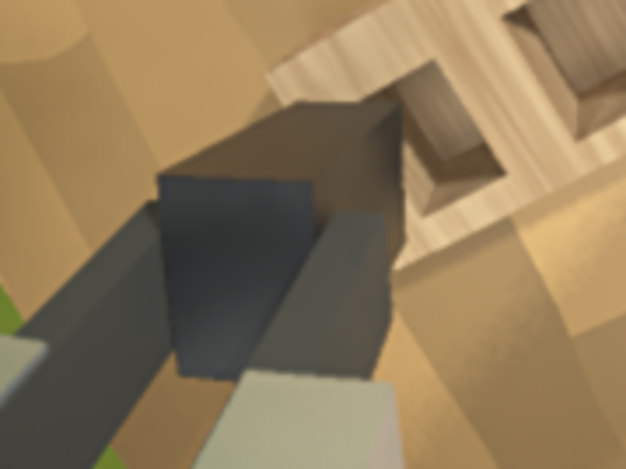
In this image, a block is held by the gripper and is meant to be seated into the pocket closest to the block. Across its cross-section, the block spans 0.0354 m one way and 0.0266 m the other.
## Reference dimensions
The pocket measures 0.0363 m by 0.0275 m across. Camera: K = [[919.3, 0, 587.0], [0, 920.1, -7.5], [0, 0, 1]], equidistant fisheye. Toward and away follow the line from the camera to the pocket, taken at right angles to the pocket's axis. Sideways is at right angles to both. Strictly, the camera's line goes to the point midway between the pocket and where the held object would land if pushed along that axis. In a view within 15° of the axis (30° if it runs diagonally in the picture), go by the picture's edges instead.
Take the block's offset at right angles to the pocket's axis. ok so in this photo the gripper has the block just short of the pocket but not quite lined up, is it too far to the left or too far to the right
too far to the left
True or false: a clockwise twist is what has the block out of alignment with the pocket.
True
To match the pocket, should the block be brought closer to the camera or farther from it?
Closer
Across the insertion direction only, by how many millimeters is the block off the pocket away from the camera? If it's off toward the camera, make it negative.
+10.8 mm
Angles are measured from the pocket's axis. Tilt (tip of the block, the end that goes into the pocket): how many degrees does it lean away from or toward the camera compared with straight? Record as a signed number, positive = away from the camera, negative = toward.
10°
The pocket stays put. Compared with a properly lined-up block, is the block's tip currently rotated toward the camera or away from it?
The tip is rotated 10° away from the camera.
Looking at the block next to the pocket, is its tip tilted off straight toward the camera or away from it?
Its tip is tilted off away from the camera.
